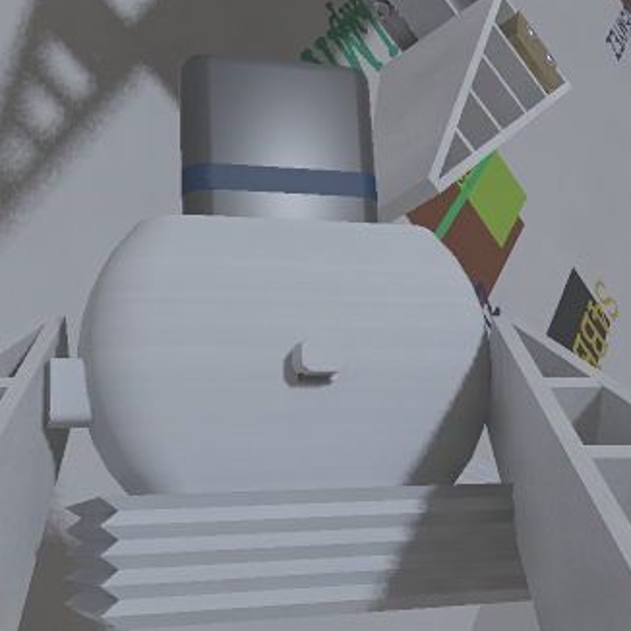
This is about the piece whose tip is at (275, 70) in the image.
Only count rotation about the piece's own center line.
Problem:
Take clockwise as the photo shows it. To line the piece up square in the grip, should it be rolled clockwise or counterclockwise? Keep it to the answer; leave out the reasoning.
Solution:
Counterclockwise
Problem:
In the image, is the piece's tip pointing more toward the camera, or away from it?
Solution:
Away
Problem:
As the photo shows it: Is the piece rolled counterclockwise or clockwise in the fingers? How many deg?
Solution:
18° clockwise
